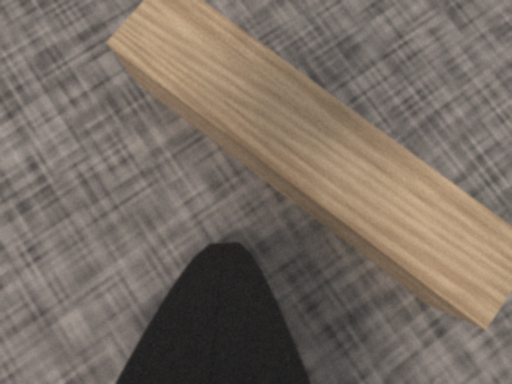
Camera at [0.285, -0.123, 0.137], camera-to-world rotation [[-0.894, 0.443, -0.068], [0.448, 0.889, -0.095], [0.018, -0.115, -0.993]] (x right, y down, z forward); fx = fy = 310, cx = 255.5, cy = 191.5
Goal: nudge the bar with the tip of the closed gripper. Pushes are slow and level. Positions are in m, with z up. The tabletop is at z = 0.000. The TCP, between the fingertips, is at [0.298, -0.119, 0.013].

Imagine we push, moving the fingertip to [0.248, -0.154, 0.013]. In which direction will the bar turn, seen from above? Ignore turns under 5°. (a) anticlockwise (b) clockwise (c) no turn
b

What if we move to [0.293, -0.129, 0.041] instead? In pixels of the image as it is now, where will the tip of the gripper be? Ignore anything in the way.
[215, 222]
